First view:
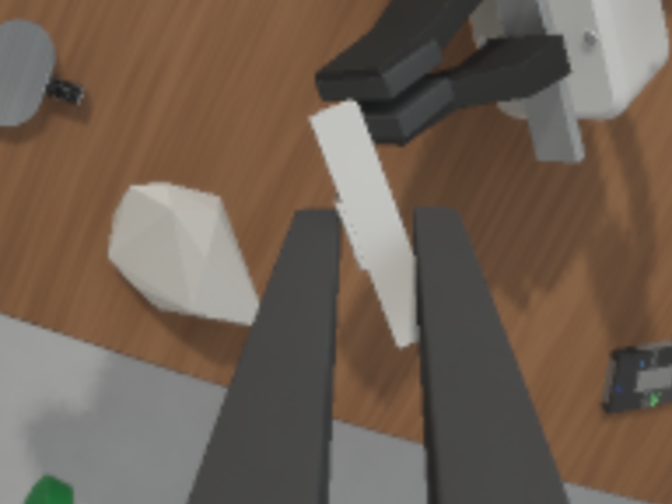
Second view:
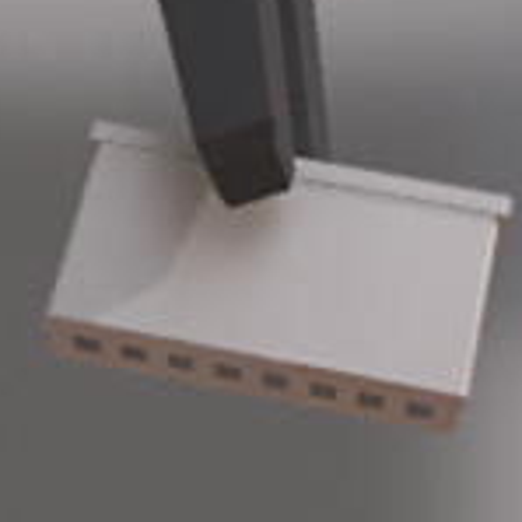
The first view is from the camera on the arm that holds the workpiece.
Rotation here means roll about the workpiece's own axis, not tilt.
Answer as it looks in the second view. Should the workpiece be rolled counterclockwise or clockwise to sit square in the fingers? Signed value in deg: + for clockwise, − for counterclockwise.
-20

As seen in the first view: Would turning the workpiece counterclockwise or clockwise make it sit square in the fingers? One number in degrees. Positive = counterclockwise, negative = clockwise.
-20
